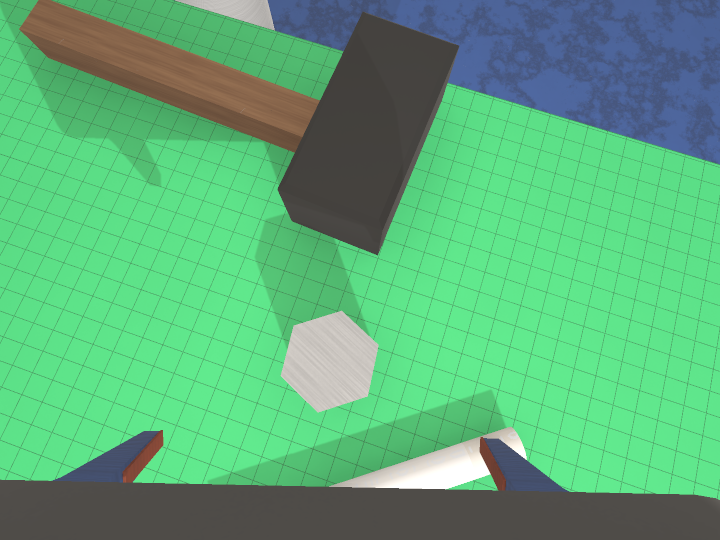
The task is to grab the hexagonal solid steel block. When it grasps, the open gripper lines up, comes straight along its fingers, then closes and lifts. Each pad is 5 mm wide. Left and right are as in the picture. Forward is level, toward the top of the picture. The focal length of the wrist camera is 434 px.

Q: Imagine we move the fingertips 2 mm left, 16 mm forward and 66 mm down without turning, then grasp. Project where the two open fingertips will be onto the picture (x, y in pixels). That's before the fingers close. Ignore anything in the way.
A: (225, 374) and (432, 379)

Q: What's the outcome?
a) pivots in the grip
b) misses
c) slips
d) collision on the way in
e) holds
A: e

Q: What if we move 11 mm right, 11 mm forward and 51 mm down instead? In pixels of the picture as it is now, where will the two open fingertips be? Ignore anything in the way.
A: (244, 389) and (469, 394)

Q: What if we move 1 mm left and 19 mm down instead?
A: (186, 426) and (462, 432)

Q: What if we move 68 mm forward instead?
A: (183, 218) and (467, 224)

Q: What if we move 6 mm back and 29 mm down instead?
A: (196, 440) and (458, 446)

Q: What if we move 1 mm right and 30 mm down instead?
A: (202, 423) and (459, 429)

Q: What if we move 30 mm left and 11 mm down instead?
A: (86, 431) and (378, 438)
